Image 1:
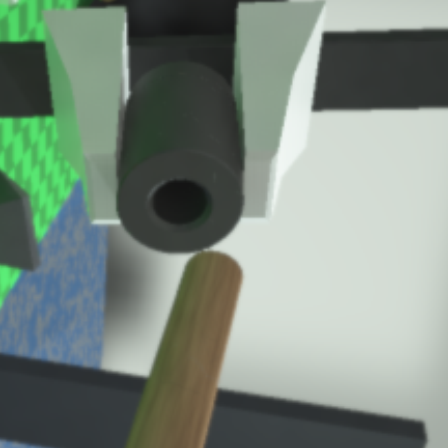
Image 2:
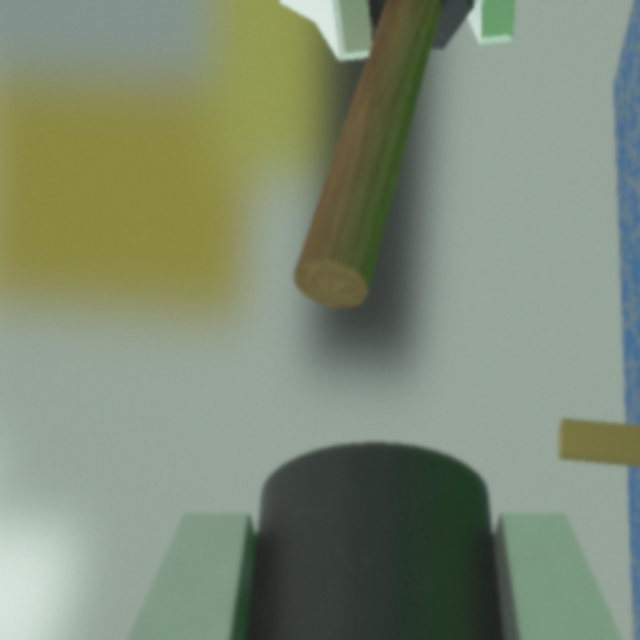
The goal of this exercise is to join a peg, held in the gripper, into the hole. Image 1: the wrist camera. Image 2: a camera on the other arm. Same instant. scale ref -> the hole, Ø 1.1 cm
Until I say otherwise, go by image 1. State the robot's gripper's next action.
Swing the peg's rear end 11° to the right and 4° further from the camera, pivoting on its tip. Move the peg 6 mm to the left and 5 mm further from the camera. Then slide it straight in.
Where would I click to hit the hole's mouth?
(179, 205)
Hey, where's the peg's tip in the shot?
(213, 274)
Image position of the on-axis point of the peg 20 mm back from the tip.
(190, 354)
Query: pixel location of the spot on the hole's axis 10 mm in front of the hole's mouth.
(179, 237)
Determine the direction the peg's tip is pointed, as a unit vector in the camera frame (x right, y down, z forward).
[0.27, -0.68, 0.68]
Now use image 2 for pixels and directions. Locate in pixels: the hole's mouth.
(374, 497)
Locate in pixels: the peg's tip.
(330, 284)
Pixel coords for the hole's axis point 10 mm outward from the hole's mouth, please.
(374, 420)
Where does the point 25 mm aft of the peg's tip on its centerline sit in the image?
(368, 157)
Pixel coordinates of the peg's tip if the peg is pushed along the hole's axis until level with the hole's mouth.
(320, 473)
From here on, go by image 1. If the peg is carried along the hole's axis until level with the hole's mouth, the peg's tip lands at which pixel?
(210, 181)
